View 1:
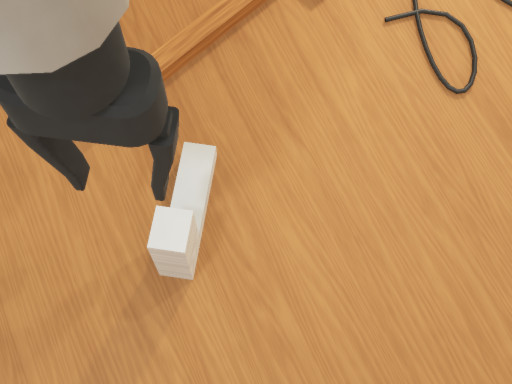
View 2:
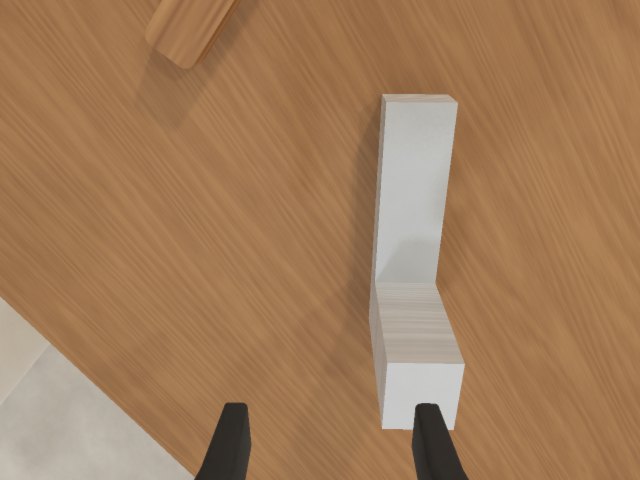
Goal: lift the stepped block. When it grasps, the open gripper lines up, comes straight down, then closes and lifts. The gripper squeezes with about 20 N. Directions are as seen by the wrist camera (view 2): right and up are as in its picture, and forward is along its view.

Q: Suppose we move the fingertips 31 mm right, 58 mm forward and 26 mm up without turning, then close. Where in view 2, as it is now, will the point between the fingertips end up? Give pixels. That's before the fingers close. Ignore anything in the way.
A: (404, 307)

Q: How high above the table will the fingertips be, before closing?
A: 36 mm

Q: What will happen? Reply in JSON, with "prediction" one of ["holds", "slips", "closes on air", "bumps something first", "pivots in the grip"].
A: {"prediction": "holds"}

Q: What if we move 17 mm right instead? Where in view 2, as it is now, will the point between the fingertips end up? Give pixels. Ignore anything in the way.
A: (388, 426)

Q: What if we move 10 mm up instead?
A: (331, 392)

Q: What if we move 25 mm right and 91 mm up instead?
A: (419, 111)

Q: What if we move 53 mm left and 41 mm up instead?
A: (145, 284)

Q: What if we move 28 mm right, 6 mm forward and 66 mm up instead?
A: (423, 198)

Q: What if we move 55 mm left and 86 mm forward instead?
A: (208, 356)

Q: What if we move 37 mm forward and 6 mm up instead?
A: (328, 371)
